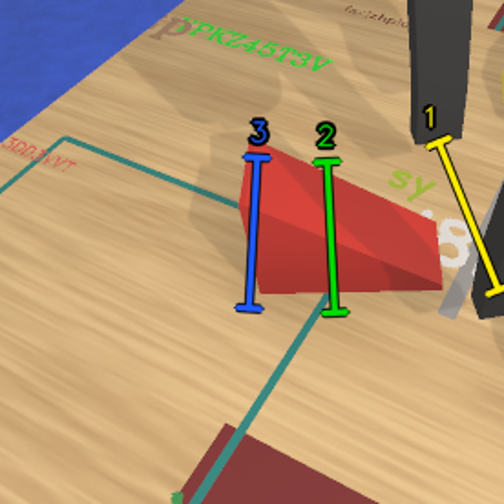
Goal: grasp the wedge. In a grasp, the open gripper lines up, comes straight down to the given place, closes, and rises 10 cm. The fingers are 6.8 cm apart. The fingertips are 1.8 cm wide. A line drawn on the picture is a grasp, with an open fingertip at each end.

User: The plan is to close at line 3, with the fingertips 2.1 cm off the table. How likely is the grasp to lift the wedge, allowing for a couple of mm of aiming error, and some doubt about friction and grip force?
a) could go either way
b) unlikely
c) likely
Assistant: c
